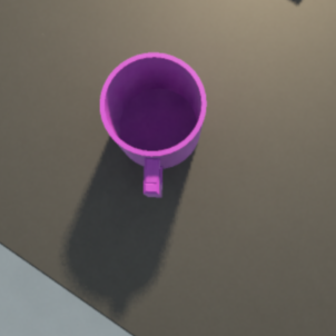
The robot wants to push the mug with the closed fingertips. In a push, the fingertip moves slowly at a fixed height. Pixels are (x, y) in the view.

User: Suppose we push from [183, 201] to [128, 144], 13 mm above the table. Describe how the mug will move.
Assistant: It slides, and turns clockwise by about 50° (seen from above).
